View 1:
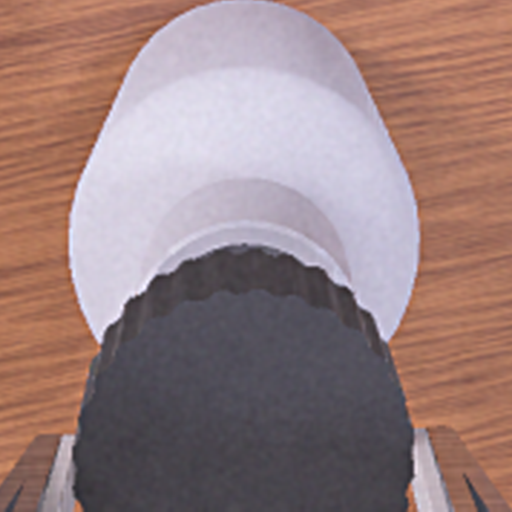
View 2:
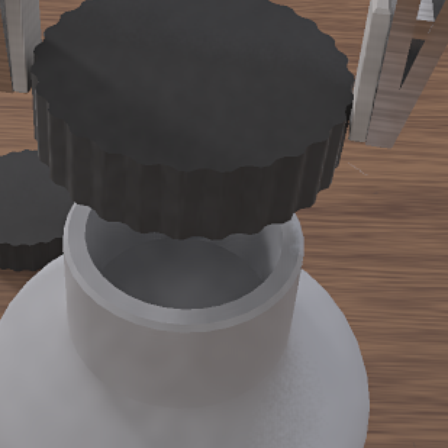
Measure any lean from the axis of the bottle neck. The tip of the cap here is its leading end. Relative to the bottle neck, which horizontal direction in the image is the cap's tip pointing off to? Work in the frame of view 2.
Left

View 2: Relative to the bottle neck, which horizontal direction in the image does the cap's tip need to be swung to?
Right

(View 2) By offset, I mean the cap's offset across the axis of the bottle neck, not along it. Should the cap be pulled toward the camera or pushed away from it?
pulled

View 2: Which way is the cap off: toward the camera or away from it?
Away from the camera, 1.7 mm.
